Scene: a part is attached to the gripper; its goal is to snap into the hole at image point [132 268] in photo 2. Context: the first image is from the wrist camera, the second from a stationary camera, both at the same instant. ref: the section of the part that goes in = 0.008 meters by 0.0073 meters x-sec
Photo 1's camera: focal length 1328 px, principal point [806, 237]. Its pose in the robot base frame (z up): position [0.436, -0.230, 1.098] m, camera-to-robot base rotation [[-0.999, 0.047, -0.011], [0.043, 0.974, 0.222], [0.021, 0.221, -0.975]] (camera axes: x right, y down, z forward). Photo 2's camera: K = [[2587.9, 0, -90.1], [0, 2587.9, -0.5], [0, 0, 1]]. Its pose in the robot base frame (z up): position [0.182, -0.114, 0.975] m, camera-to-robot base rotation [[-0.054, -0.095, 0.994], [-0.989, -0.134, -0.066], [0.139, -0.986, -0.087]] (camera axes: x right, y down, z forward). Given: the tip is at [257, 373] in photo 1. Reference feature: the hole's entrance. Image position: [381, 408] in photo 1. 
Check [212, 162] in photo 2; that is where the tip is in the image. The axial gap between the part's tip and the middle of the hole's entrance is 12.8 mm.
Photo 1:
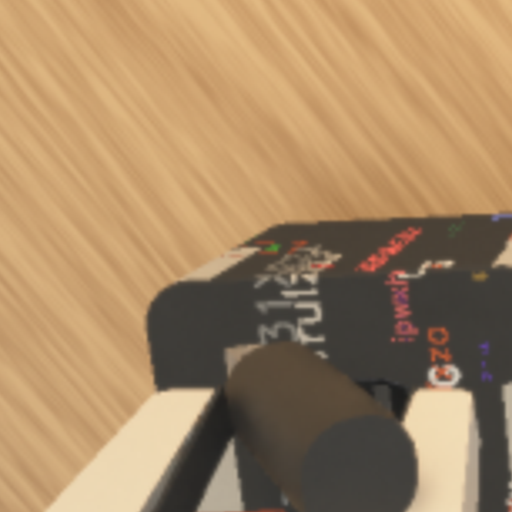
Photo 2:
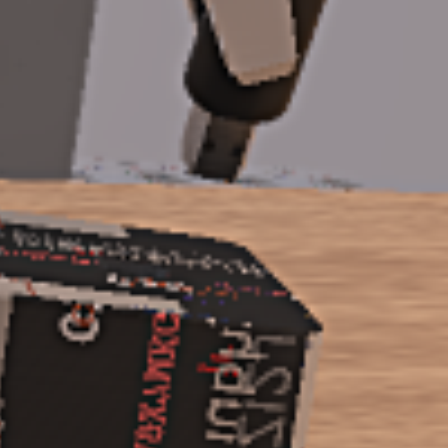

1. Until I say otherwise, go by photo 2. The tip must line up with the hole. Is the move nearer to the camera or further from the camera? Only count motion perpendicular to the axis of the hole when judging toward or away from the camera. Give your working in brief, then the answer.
Photo 2: tip at [212, 162], hole at [132, 268]
Photo 1: tip at [257, 373], hole at [381, 408]
Let g be the gap along the axis, d the offset away from photo 2's camera, and s the offset to the right in photo 2
s ≈ 7.9 mm
In photo 2 it looks 14.9 mm out along the axis: 0.98 g + 0.18 d = 14.9
In photo 1 it looks -15.3 mm across the axis (right is positive): -0.84 d - 0.54 s = -15.3
Solving: g = 12.8 mm, d = 13.1 mm
Answer: nearer
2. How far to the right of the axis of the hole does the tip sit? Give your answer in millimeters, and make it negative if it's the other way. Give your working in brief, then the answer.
Tip at [212, 162], hole at [132, 268]
Gap along the axis ≈ 12.8 mm
Pushed straight in, it lands at [197, 260]
Its miss has a component of 63.2 px to the right
Scale that way ≈ 7.98 px/mm
Offset = 63.2 / 7.98 = 7.9 mm
Answer: +7.9
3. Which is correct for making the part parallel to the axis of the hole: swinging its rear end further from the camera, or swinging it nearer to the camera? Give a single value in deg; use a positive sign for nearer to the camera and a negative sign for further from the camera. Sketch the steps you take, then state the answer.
If it were straight, the part would be seen about 82° from end-on
It's seen about 51° from end-on
Its rear end leans 82 - 51 = 31° nearer to the camera, so its tip points further from the camera
Answer: -31
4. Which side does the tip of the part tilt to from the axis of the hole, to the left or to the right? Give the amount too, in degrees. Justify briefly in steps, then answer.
Tip at [212, 162]
10 mm back along its center line: [231, 104]
If it were straight, that would be at [223, 85]
The difference has a component of 9.8 px to the right
At about 7.96 px/mm, that's 9.8 / 7.96 = 1.2 mm
Its rear end leans asin(1.2 / 10) = 7° that way, so its tip points to the left
Answer: 7 degrees left
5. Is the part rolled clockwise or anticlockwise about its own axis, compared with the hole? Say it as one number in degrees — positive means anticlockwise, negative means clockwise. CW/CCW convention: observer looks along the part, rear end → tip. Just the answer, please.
-3
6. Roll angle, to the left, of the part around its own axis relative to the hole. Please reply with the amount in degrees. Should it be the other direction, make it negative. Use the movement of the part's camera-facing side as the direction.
+3
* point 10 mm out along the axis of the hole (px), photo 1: [360, 434]
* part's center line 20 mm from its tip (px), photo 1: [294, 410]
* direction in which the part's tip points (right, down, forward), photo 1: [-0.56, -0.13, 0.82]
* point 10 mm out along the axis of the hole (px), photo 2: [144, 188]
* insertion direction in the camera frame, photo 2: [-0.14, 0.99, 0.09]
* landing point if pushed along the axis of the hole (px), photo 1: [292, 344]
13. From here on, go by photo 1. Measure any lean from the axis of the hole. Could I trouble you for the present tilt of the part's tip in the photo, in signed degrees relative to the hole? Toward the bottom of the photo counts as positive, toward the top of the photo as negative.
+3°
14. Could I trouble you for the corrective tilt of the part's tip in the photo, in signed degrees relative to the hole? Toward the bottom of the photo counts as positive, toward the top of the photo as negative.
-3°
